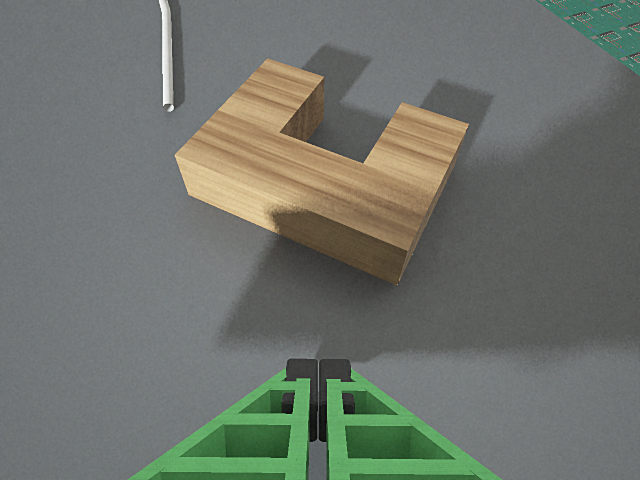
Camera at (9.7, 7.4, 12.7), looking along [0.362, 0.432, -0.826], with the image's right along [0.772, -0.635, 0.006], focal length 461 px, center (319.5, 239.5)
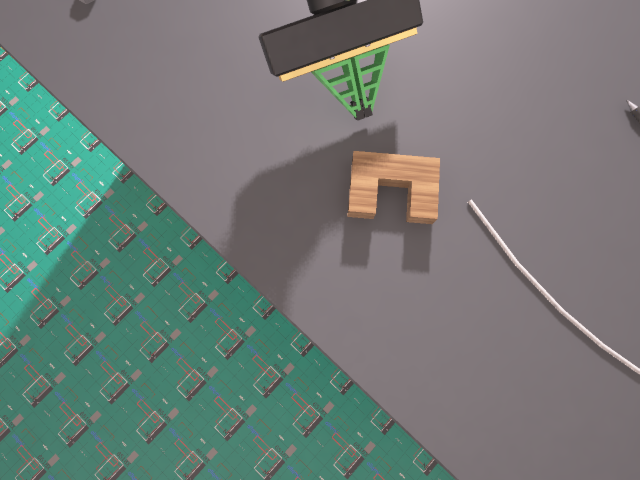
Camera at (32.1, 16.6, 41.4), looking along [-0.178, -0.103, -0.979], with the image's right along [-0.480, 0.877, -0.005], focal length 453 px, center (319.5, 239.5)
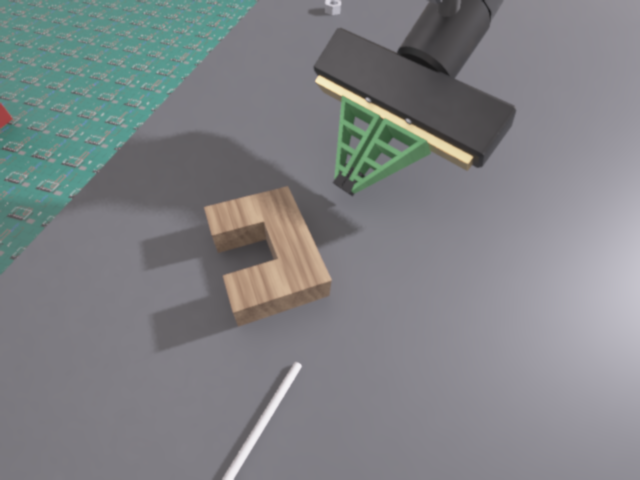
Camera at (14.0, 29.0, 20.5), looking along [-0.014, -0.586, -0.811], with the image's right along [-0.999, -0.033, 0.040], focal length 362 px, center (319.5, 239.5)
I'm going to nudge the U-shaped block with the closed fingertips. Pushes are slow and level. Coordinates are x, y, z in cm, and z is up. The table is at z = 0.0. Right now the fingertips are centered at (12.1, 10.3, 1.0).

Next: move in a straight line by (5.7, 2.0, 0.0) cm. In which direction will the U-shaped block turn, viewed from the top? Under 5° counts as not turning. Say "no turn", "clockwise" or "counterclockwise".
counterclockwise
